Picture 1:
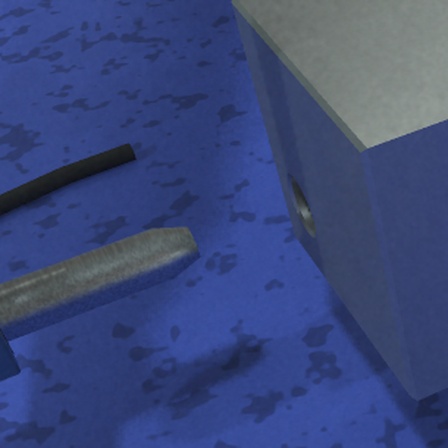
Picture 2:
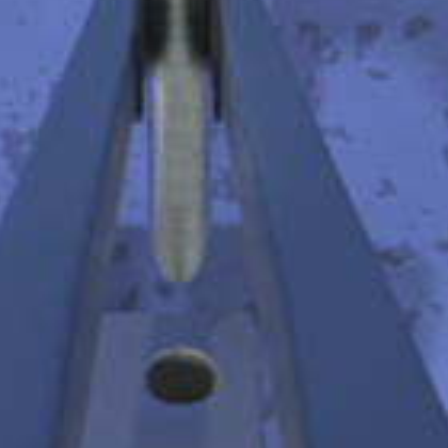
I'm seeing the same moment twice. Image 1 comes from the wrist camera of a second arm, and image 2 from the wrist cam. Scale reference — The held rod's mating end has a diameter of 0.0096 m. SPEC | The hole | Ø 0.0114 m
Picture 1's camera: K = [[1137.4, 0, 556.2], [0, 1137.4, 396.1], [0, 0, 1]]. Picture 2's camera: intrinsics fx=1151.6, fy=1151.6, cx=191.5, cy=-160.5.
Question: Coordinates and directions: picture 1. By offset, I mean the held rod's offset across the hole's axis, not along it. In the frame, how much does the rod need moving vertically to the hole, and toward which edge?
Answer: 0.7 mm, toward the bottom edge
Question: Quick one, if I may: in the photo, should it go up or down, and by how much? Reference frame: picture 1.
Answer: Down, 0.7 mm
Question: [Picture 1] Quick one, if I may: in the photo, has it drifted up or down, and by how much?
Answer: Up, 0.7 mm
